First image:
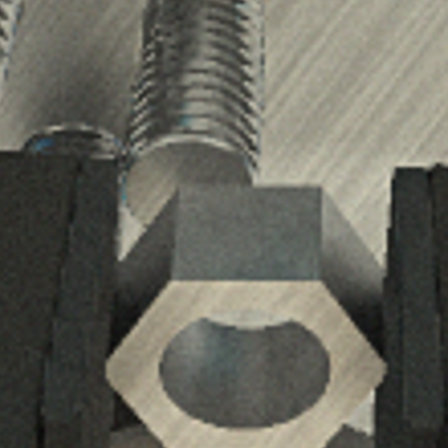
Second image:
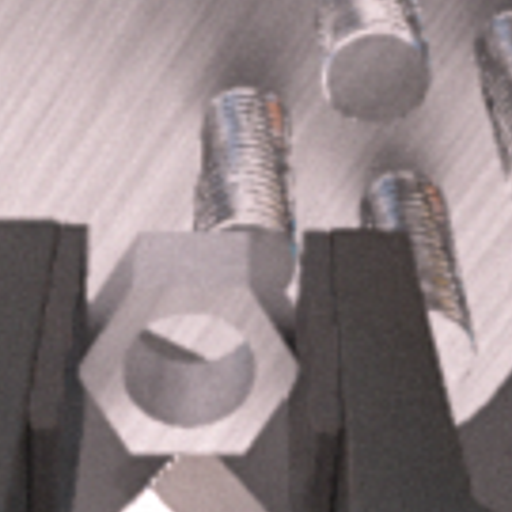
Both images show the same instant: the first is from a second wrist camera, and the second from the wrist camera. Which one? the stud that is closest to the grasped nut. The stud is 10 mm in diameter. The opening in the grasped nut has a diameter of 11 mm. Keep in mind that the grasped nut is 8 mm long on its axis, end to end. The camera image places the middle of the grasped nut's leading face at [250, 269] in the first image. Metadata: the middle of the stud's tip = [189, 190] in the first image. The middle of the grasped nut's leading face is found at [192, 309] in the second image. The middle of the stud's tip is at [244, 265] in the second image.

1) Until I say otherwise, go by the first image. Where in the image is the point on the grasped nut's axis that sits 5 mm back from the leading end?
[247, 327]
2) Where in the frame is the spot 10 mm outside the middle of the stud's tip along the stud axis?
[179, 296]
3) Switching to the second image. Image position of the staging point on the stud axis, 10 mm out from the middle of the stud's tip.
[244, 335]
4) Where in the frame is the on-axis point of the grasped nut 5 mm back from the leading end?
[190, 345]
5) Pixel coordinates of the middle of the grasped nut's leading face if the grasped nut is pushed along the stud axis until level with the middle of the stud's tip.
[195, 260]
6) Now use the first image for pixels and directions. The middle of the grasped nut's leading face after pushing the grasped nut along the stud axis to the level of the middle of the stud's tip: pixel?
[253, 196]
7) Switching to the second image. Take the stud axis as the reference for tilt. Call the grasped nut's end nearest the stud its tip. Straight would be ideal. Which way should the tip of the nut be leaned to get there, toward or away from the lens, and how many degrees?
Toward the lens, 2.0°
